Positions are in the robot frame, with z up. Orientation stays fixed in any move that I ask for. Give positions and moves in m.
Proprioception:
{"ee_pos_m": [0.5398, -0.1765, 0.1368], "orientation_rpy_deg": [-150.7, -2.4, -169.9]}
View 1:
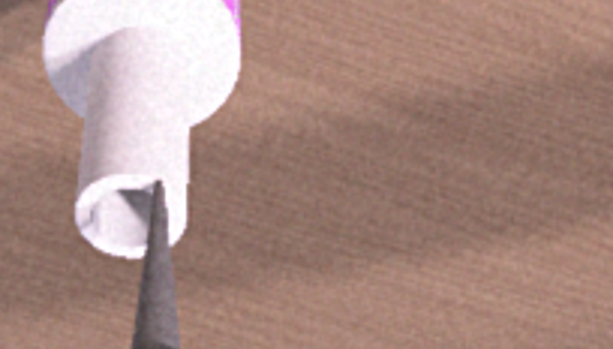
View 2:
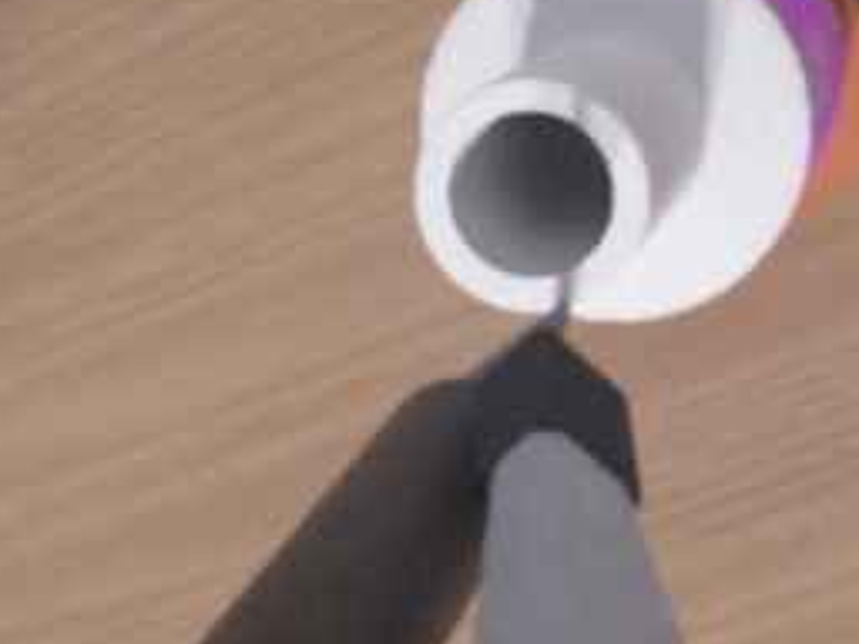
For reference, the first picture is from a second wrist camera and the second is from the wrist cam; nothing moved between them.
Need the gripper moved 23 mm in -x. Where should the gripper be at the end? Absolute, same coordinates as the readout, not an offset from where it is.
[0.5168, -0.1765, 0.1368]
